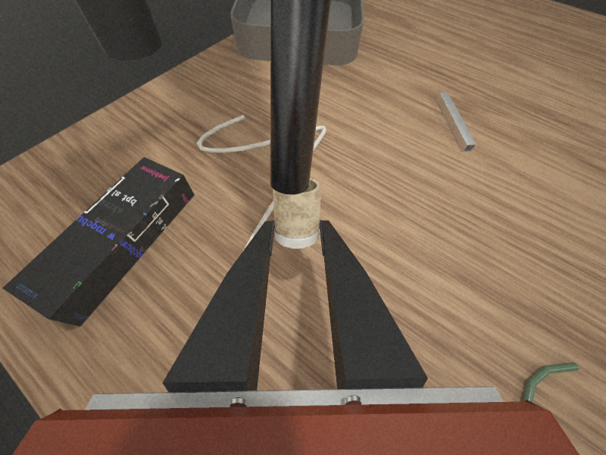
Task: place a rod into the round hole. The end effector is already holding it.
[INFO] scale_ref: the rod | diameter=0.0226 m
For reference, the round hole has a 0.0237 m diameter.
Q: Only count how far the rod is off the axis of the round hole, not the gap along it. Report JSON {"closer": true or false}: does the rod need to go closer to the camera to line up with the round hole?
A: {"closer": false}

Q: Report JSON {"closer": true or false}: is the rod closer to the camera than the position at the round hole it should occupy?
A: {"closer": true}

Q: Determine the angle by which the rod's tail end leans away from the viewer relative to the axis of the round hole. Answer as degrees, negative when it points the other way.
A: -11

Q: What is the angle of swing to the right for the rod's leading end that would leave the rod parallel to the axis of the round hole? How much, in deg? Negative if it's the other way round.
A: 4

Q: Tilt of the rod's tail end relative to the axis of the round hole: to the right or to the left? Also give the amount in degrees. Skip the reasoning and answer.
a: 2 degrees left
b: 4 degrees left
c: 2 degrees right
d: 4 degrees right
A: d

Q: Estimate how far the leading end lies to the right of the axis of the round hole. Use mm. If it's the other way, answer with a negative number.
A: -4

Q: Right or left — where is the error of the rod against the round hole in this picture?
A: Left

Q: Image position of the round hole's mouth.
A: (297, 185)

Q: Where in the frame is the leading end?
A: (289, 183)

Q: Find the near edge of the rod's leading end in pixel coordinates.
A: (289, 194)

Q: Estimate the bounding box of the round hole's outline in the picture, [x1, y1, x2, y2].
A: [277, 178, 316, 192]

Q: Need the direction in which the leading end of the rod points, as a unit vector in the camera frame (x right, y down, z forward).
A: [-0.09, 0.74, 0.67]

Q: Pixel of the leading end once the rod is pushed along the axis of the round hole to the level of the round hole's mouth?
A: (289, 187)
